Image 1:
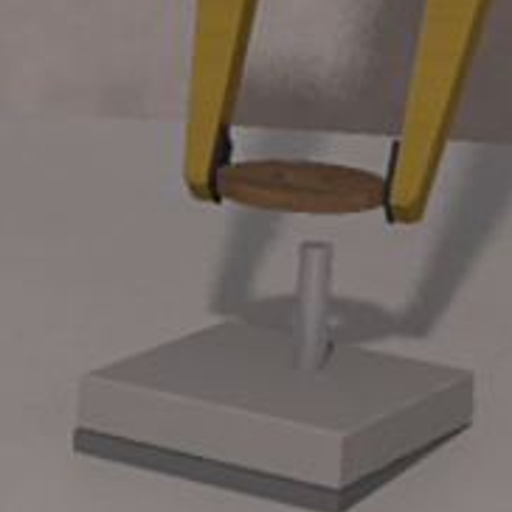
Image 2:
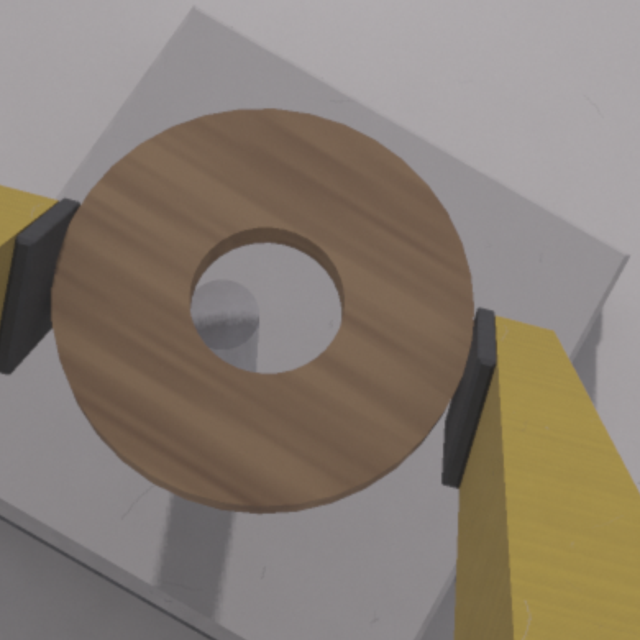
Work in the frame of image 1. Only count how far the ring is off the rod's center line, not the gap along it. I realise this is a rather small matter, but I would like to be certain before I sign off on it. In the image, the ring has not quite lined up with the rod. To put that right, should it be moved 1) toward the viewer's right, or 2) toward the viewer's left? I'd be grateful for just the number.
1
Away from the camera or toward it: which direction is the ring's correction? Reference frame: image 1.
Toward the camera.
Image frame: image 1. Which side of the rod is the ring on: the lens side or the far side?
the far side
